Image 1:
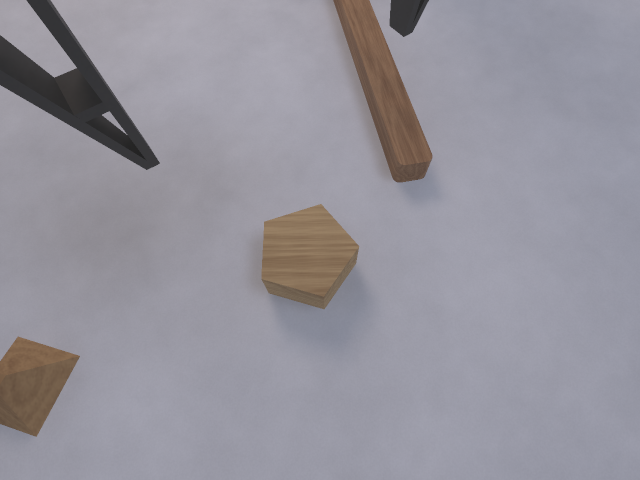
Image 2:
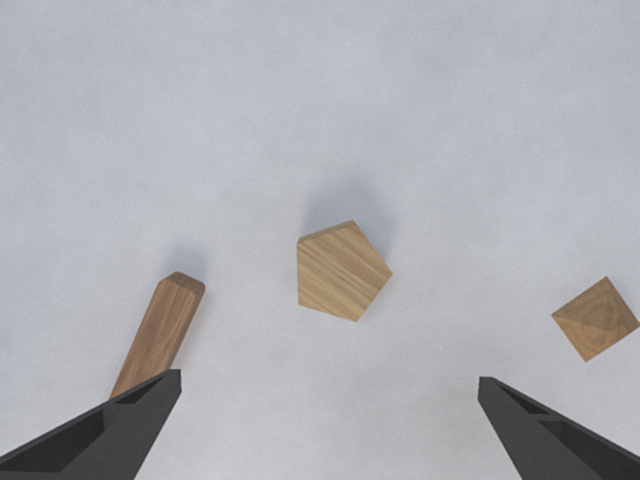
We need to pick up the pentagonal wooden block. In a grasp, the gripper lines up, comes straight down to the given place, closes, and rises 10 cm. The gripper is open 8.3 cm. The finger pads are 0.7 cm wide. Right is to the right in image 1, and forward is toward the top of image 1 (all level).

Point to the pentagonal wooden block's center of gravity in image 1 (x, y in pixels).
[307, 257]
